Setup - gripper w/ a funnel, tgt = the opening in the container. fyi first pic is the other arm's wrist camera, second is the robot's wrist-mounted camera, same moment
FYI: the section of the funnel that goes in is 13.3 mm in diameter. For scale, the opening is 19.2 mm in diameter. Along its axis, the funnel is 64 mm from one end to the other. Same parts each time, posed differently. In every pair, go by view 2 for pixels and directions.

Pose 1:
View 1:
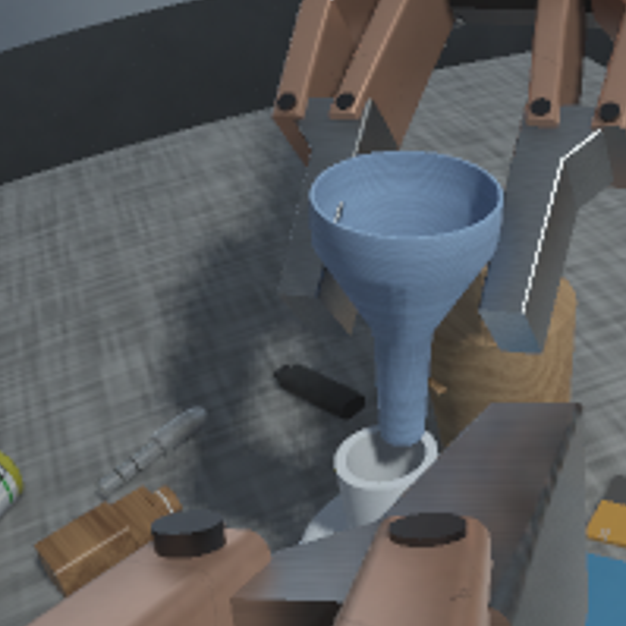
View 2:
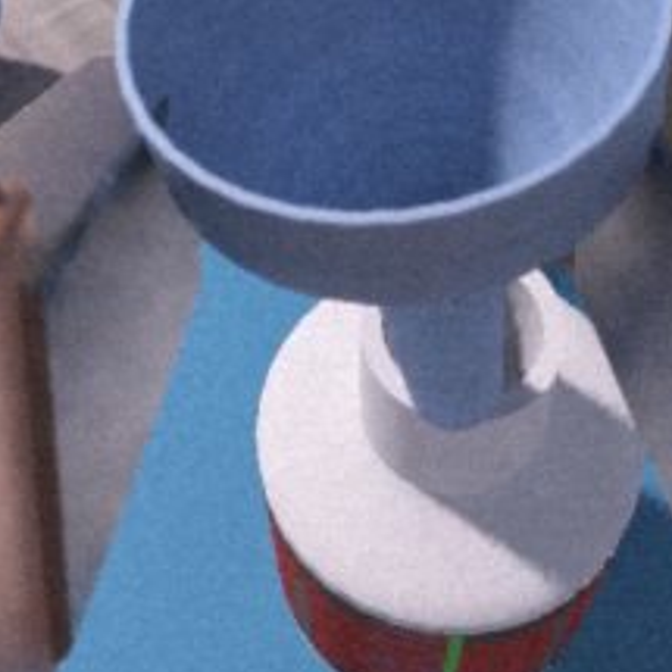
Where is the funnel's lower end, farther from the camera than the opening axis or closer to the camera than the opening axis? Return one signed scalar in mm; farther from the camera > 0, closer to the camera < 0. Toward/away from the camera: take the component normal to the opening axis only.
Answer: -8.4
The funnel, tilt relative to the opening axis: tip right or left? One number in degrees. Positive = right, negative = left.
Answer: 7.6
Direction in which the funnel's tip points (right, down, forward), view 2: [0.13, 0.62, 0.77]
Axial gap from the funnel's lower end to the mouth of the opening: 0.9 mm

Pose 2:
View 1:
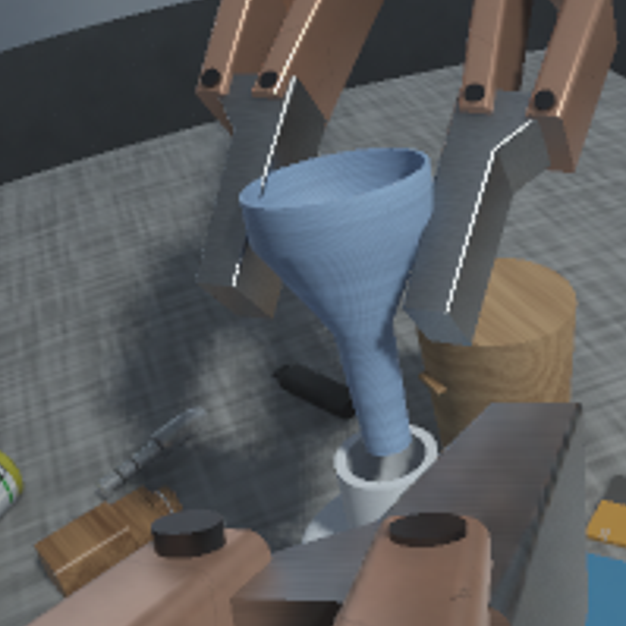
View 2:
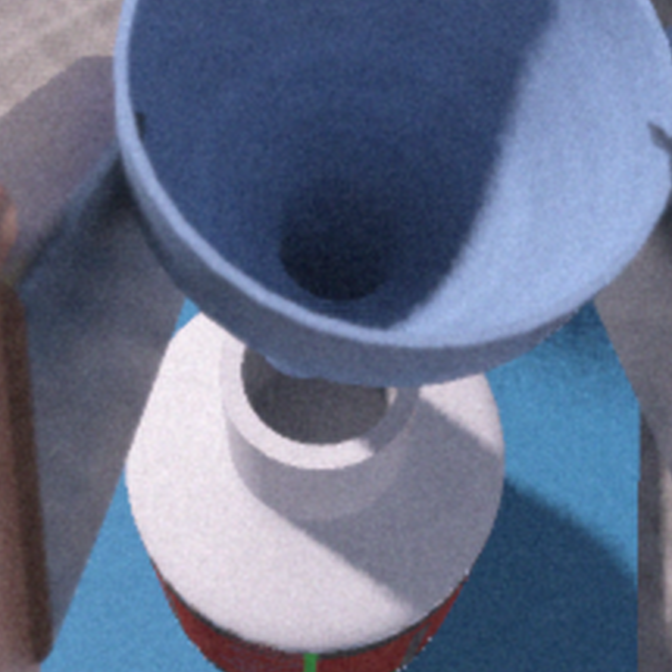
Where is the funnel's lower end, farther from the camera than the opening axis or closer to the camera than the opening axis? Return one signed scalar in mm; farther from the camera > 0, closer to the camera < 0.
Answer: 2.0
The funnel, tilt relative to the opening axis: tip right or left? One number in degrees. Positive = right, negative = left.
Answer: -6.4
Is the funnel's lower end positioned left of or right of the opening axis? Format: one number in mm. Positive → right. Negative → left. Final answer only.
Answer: -2.3
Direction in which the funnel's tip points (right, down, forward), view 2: [-0.16, 0.45, 0.88]
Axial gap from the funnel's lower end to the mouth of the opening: 5.4 mm
